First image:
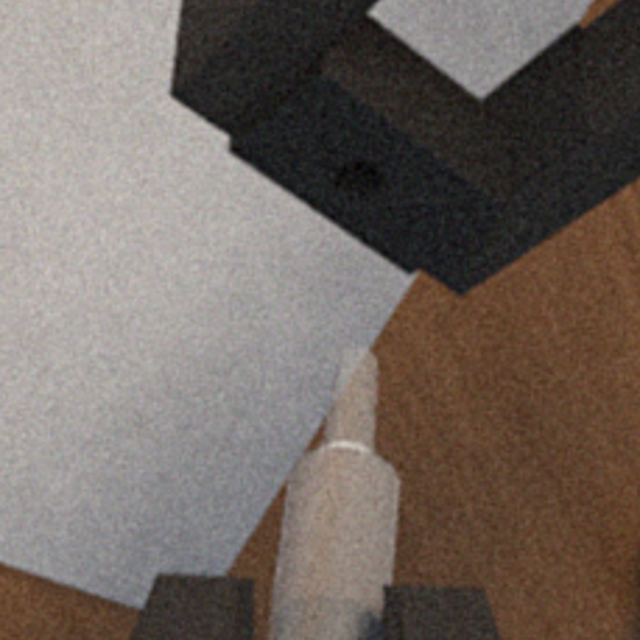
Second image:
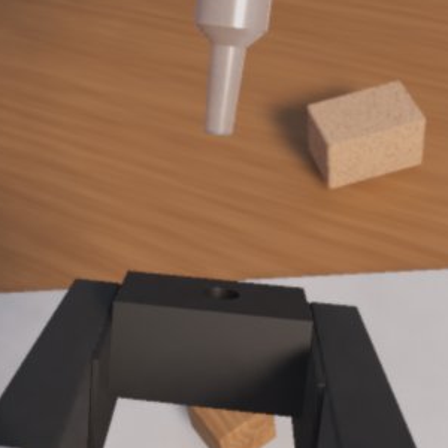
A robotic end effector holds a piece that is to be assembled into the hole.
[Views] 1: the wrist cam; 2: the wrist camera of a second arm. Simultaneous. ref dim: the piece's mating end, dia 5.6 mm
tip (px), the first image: (357, 360)
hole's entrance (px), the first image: (358, 178)
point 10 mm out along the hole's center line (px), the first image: (354, 235)
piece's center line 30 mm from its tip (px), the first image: (333, 581)
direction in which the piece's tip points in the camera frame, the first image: [0.16, -0.76, 0.63]
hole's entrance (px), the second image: (221, 293)
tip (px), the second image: (217, 132)
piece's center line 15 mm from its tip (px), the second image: (229, 40)
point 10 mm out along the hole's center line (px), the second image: (226, 236)
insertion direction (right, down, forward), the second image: [-0.06, 0.98, 0.20]
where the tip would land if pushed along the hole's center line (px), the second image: (204, 289)
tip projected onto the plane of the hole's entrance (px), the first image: (367, 196)
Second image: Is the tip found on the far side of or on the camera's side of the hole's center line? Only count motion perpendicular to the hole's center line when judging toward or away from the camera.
far side
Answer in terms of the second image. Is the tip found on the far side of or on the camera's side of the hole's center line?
far side
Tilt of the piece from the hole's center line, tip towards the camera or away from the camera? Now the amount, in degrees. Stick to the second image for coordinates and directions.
towards, 1°
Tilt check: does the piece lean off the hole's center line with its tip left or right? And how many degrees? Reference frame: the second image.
left, 2°
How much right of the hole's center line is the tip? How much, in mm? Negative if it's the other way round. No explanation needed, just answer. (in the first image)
1.2
